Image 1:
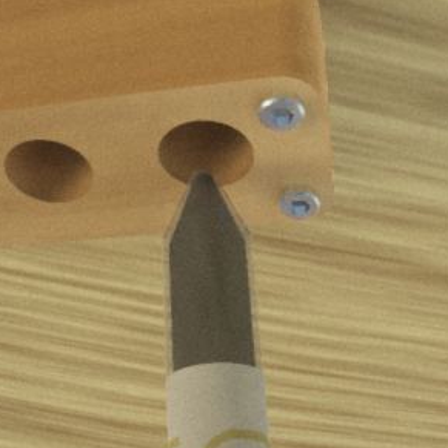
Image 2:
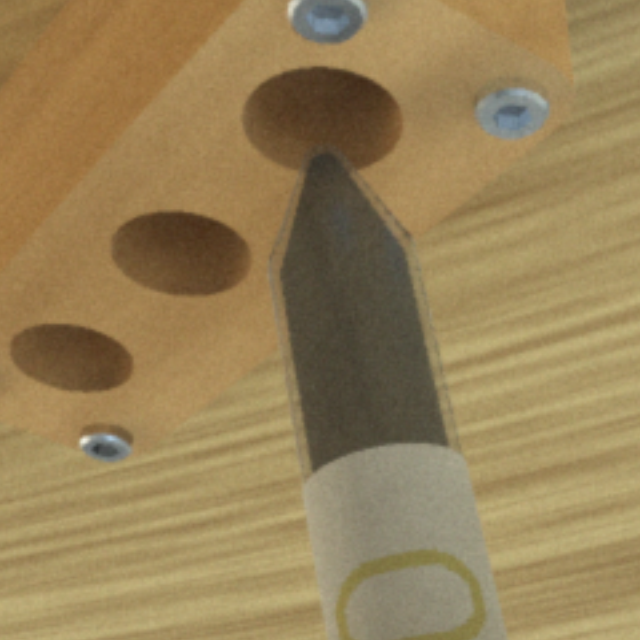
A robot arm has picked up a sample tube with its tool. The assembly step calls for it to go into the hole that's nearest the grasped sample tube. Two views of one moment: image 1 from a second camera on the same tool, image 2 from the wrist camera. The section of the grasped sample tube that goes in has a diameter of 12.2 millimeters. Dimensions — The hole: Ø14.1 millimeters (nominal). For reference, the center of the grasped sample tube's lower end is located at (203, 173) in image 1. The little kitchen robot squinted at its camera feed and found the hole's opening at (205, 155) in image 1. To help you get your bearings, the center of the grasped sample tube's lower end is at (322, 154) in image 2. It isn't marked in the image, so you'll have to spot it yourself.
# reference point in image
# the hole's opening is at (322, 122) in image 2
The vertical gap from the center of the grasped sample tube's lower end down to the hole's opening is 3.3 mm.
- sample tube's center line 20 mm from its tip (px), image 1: (210, 300)
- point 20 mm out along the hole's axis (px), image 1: (197, 265)
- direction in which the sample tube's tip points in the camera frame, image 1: [-0.07, -0.83, 0.56]
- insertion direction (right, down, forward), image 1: [0.03, -0.73, 0.69]
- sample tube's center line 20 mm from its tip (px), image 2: (360, 355)
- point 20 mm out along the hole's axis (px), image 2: (311, 312)
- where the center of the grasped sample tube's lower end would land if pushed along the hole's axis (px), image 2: (323, 126)
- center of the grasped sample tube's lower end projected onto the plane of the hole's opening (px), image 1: (204, 157)
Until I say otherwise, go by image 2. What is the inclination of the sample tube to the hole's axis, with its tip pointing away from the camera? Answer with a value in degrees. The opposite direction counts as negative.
-2
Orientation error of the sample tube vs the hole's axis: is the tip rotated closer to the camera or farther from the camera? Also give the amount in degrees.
2° closer
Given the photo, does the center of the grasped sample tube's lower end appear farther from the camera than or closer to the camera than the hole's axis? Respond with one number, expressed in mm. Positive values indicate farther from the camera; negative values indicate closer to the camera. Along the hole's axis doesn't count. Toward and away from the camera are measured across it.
0.4
